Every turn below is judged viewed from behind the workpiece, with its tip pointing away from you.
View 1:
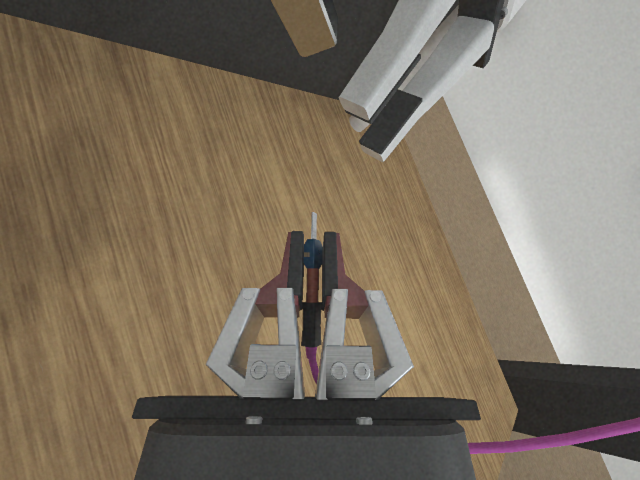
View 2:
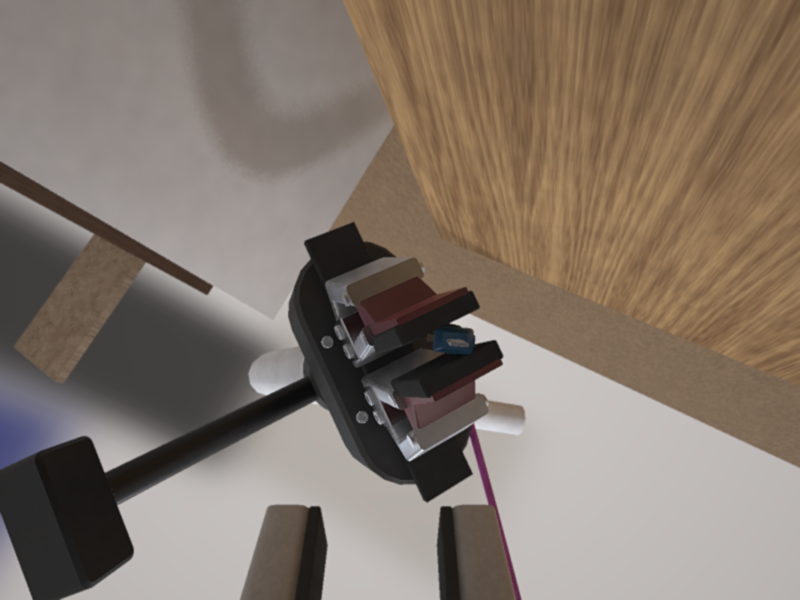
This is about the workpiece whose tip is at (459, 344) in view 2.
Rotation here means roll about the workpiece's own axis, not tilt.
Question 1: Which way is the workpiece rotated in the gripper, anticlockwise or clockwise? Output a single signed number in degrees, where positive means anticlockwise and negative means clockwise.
+29.9
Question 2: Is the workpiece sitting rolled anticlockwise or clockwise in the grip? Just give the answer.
anticlockwise
